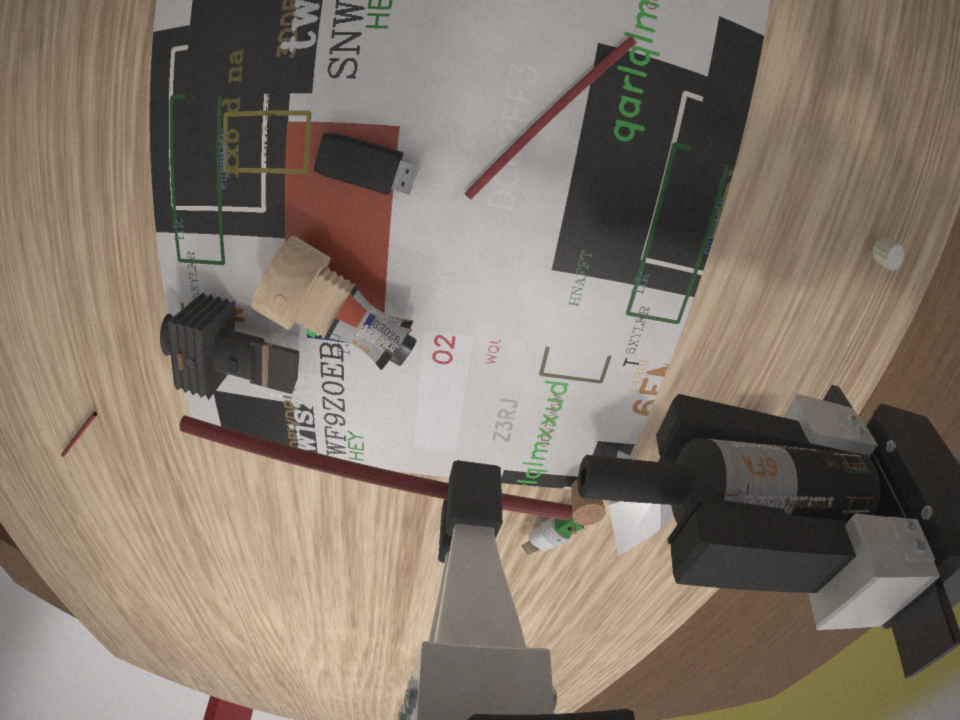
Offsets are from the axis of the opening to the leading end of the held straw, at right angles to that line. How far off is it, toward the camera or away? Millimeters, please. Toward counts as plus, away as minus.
+2 mm

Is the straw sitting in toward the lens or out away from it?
in

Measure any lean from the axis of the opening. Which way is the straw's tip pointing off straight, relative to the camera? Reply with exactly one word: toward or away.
away

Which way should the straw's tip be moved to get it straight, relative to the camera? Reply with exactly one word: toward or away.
toward

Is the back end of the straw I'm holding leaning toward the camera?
Yes.

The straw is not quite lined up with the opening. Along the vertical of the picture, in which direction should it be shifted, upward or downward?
Upward

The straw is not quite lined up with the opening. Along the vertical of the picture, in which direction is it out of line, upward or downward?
Downward

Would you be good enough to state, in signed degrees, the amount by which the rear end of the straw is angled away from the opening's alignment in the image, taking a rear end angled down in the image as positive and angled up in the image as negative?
-3.4°

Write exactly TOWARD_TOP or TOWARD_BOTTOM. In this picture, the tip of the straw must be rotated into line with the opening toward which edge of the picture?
TOWARD_TOP
